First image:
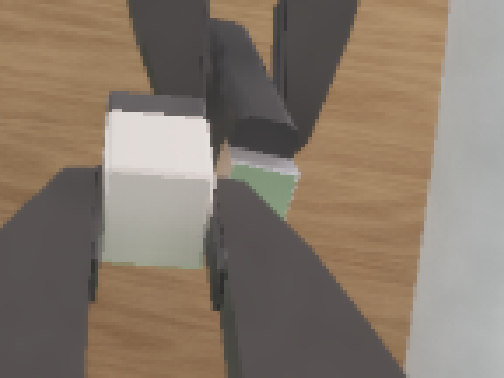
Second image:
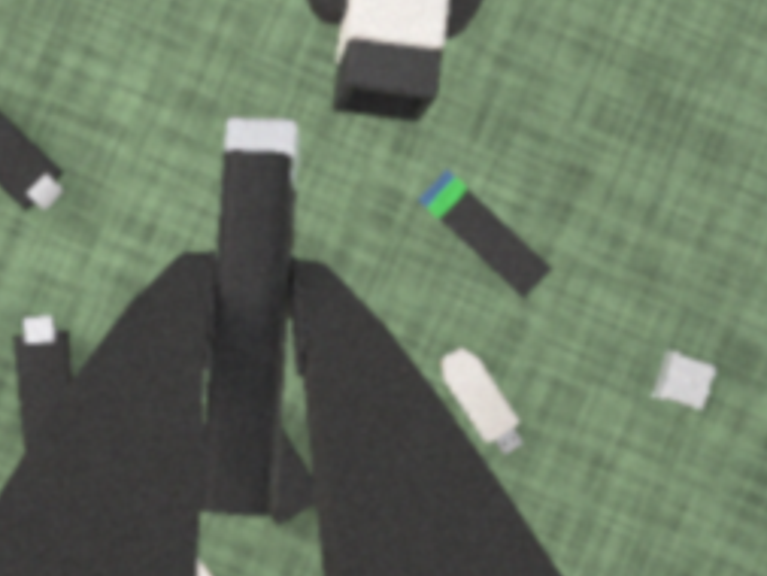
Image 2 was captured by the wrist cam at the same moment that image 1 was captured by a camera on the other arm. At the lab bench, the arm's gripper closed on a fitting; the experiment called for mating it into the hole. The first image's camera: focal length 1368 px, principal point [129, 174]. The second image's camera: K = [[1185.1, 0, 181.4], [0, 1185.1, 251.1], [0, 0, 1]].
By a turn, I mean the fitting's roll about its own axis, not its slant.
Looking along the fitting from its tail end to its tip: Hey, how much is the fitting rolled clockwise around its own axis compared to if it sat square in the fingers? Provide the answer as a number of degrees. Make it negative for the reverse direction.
-10
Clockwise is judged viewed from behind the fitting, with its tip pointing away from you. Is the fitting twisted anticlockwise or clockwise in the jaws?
Anticlockwise
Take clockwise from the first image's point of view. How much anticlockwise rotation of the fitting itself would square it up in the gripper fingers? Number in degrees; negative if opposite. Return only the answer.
10
